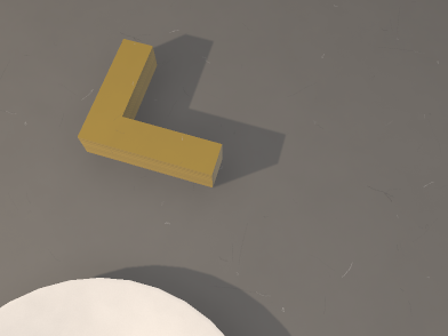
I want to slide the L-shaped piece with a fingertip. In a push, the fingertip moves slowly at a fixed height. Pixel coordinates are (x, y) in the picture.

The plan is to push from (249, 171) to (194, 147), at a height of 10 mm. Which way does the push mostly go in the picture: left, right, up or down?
left

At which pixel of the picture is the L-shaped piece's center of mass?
(141, 122)

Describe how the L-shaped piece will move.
It slides along with almost no turn.
